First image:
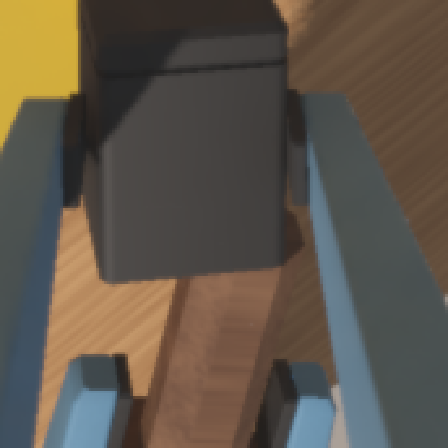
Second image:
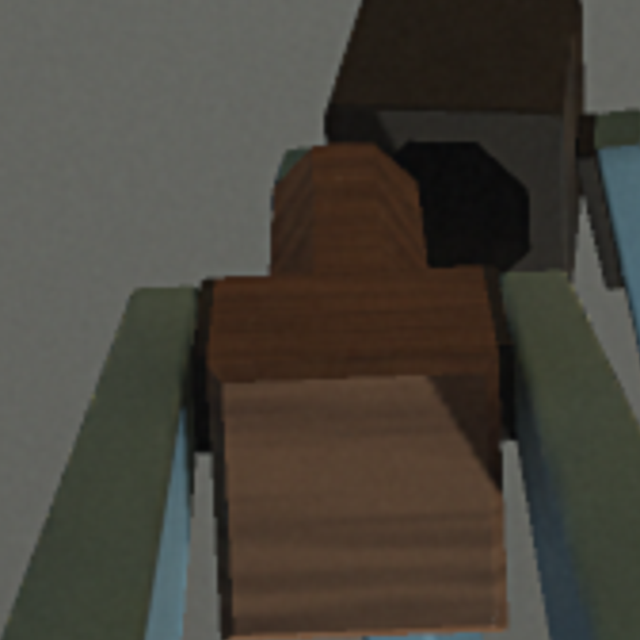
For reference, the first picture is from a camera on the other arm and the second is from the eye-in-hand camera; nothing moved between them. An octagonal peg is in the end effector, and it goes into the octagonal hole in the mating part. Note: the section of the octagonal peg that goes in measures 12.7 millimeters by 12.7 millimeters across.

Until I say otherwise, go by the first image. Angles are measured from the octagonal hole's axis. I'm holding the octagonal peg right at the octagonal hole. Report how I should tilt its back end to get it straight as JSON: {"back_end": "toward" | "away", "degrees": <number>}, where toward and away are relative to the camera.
{"back_end": "toward", "degrees": 7}

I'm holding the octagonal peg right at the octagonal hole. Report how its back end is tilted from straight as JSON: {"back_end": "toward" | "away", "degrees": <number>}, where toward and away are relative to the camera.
{"back_end": "away", "degrees": 7}

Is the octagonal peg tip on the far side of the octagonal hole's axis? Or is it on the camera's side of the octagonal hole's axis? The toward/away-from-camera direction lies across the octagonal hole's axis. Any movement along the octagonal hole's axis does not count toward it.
Far side

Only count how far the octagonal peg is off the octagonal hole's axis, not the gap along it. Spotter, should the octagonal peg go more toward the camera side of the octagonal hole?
Yes

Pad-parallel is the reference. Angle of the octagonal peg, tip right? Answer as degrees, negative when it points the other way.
0

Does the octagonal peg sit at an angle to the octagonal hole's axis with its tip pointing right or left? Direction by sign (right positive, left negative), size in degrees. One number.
11

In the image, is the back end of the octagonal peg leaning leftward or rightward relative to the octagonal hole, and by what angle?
Leftward, 11°

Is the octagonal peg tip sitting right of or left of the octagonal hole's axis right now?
Right
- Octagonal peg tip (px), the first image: [249, 226]
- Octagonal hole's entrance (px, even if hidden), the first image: [178, 225]
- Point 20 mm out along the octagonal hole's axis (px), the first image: [178, 373]
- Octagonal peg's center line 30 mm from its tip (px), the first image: [198, 415]
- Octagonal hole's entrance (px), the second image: [446, 217]
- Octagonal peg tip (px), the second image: [346, 214]
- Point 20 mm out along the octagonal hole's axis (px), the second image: [419, 346]
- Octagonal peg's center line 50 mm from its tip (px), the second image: [357, 485]
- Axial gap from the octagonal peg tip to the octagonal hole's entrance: 2 mm
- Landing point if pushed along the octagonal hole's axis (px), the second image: [348, 204]
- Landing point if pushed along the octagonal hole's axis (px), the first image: [249, 214]

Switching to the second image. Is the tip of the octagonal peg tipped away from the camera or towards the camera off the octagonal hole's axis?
Away
